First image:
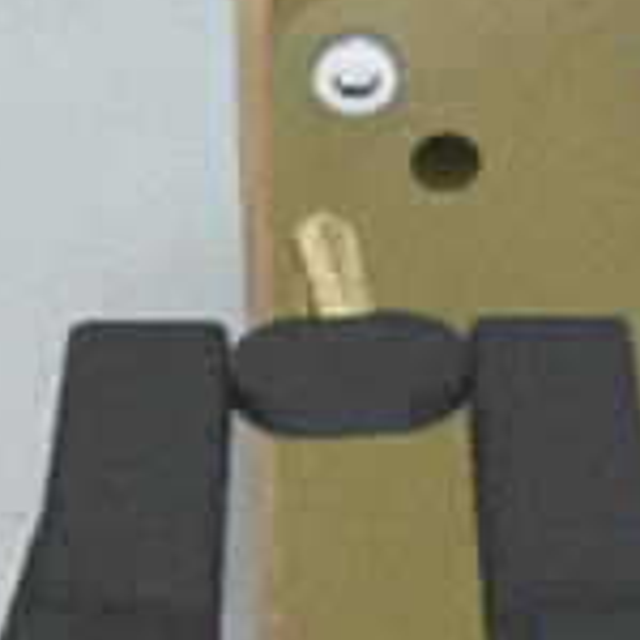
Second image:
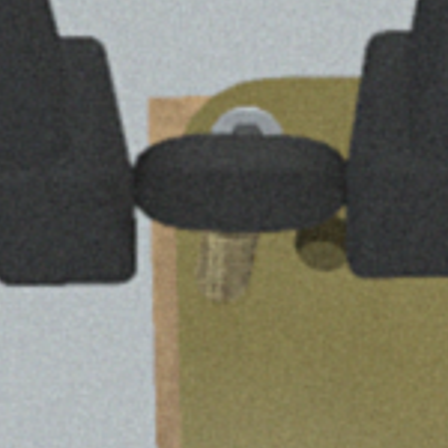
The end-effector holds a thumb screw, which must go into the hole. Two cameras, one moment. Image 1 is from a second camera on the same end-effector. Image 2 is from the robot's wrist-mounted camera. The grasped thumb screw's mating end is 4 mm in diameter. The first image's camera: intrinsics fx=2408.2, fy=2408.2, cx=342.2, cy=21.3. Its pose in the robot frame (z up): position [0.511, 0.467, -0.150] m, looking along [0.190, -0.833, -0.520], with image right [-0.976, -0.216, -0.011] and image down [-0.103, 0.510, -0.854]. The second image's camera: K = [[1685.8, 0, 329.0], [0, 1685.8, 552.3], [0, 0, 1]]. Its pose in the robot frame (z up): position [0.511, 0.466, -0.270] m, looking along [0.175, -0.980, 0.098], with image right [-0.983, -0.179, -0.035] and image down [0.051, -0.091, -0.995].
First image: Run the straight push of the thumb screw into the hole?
Not yet. Tilt the thumb screw's back end 6 deg left and 7 deg away from the camera, pivoting on its tip. Move the thumb screw 8 mm right and 3 mm towards the camera. Then push it straight in.
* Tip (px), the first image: (323, 241)
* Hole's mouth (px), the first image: (445, 162)
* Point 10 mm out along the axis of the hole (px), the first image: (452, 260)
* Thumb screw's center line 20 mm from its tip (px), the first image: (359, 422)
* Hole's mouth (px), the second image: (324, 242)
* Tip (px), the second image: (221, 278)
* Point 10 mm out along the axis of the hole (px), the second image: (330, 200)
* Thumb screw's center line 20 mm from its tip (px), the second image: (247, 151)
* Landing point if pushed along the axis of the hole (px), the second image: (222, 290)
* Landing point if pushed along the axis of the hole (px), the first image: (323, 209)
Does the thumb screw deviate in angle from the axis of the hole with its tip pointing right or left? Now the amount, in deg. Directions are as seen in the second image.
Left, 5 deg
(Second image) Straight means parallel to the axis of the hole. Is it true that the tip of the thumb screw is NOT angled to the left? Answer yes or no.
no
